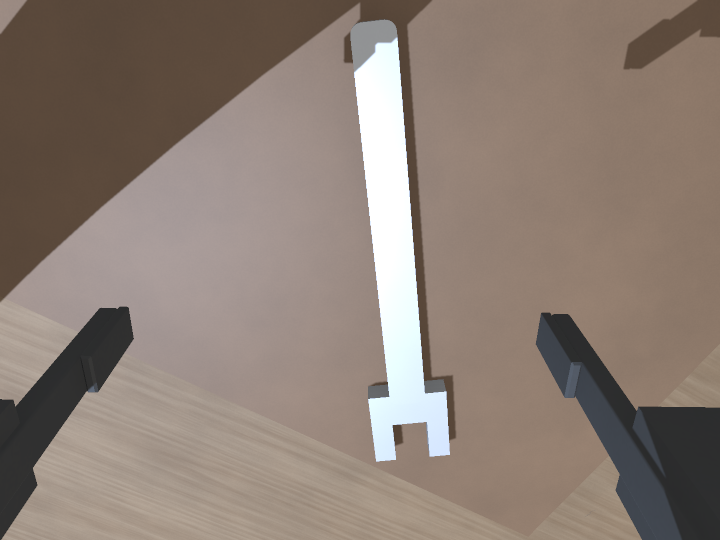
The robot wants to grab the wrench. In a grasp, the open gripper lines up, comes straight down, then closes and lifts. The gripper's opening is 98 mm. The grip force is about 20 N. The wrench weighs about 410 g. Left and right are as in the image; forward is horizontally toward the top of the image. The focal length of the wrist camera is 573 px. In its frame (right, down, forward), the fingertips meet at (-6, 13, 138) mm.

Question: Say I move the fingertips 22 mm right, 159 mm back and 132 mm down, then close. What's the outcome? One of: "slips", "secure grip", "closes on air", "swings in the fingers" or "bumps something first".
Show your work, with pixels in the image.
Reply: Open fingertips: (300, 451) and (473, 452)
Their height above the table: 4 mm
Way in: clear.
The fingers overlap it by 7 mm from their tips.
Width at the pads: 10 mm
Once gripped, the pads press on it head-on.
Weight: about 410 g
Center of mass: (397, 291), 101 mm horizontally from the middle of where it's gripped
That's more twist than the pads can resist.
Answer: swings in the fingers

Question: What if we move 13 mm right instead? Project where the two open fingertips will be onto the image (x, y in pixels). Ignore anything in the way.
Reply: (184, 322) and (589, 327)

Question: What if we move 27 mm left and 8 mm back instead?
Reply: (28, 350) and (426, 355)

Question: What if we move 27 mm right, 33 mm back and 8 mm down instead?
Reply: (260, 412) and (610, 415)

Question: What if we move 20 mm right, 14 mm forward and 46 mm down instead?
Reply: (243, 208) and (564, 213)
